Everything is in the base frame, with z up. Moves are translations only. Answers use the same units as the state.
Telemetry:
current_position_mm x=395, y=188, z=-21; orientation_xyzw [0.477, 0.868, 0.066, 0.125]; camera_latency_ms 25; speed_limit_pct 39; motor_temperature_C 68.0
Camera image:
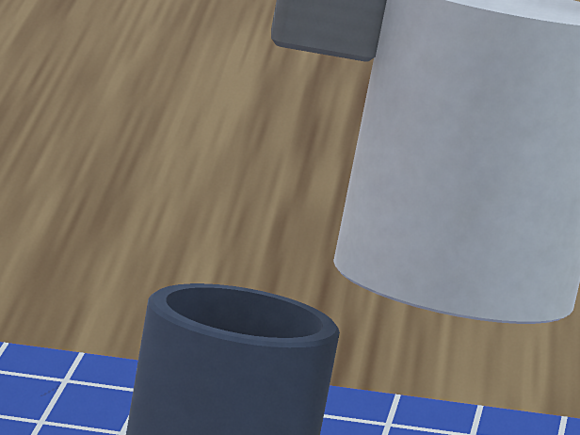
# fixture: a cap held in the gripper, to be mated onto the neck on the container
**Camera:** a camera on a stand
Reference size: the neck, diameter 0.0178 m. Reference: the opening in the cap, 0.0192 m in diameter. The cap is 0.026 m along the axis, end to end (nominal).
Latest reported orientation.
[0.477, 0.868, 0.066, 0.125]
